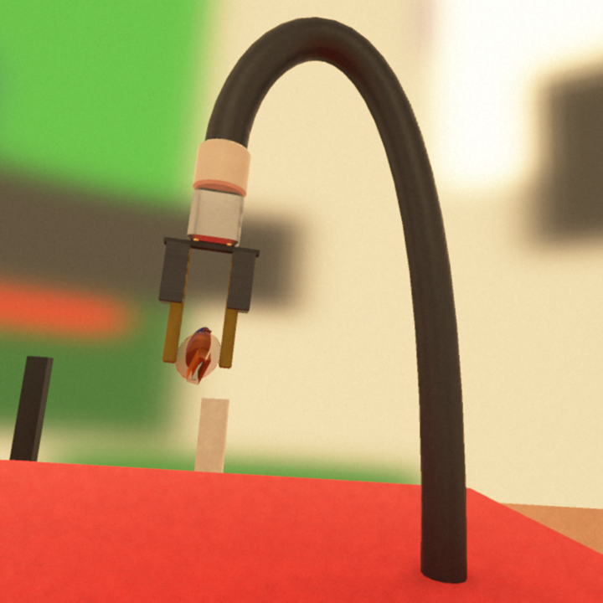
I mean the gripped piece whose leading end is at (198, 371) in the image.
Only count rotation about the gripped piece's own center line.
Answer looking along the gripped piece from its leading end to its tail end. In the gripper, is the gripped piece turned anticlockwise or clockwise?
Clockwise

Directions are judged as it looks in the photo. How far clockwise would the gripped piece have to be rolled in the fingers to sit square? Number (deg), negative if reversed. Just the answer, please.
-19

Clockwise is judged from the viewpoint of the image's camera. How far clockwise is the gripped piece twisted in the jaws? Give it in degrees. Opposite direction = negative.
+19

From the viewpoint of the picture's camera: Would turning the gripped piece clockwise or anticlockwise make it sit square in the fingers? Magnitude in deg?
19° anticlockwise
